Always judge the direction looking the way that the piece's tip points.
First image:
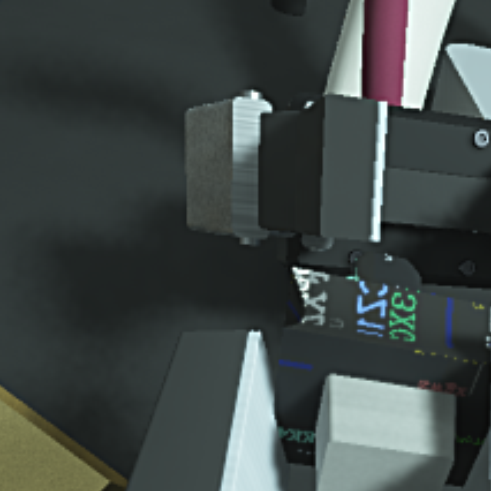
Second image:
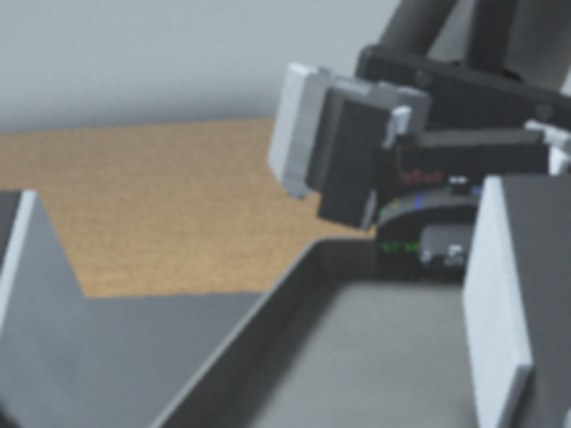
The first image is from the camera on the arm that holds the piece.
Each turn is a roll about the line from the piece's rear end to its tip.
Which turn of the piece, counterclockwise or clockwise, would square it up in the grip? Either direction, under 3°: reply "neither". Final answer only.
Counterclockwise
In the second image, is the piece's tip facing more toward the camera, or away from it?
Toward
